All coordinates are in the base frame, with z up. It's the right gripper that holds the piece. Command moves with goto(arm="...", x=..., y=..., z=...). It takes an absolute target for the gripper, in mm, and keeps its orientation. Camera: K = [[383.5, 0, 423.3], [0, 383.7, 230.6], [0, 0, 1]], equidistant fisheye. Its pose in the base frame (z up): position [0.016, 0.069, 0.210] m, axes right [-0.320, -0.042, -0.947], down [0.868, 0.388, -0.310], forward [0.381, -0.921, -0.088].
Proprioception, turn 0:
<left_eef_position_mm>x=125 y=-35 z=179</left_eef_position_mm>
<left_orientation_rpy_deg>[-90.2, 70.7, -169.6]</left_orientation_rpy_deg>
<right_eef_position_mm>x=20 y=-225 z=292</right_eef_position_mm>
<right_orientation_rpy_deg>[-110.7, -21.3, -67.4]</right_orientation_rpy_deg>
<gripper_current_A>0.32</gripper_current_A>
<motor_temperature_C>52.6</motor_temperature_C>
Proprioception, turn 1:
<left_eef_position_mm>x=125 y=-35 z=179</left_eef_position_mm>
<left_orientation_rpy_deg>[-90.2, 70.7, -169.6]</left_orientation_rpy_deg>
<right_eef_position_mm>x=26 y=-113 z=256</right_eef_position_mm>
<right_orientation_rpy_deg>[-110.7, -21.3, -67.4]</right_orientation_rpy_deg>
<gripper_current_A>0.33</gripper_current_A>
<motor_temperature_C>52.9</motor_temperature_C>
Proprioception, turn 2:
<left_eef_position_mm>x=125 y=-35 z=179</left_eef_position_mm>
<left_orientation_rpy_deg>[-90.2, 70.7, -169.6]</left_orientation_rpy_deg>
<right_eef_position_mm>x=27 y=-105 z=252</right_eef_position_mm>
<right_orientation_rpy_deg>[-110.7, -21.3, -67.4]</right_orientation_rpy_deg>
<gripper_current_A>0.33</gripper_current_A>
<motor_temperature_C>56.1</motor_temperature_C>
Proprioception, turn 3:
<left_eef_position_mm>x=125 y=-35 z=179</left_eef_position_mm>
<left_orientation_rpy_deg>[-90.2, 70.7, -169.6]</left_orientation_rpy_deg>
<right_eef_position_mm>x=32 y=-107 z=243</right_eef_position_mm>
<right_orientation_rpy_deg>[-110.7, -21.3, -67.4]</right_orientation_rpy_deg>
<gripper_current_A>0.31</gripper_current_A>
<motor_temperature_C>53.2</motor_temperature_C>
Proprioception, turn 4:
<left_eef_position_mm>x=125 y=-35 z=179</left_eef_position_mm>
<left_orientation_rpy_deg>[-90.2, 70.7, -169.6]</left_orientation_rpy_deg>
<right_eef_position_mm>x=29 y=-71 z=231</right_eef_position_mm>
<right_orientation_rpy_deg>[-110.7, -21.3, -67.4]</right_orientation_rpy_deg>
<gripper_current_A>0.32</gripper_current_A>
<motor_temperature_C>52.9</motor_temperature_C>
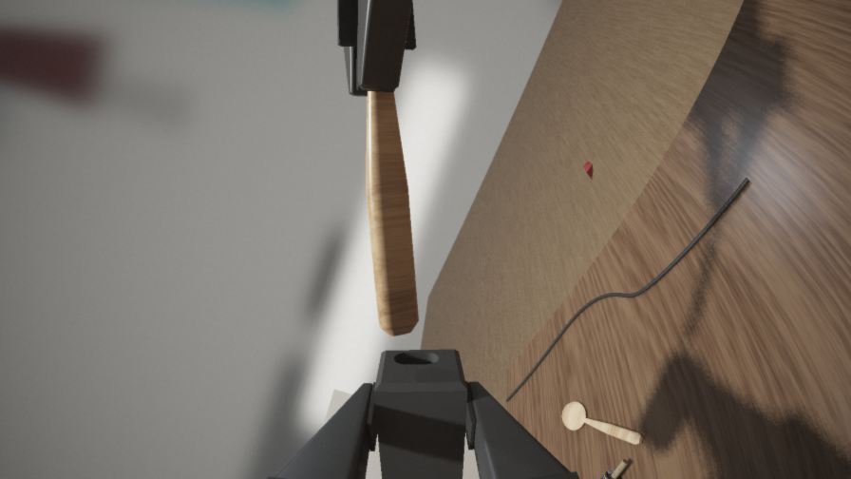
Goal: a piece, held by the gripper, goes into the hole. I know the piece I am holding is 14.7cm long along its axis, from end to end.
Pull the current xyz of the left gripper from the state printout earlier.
x=125 y=-35 z=179
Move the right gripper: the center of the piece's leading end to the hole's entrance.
goto(arm="right", x=37, y=-69, z=222)
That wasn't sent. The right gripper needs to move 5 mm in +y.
goto(arm="right", x=29, y=-66, z=231)
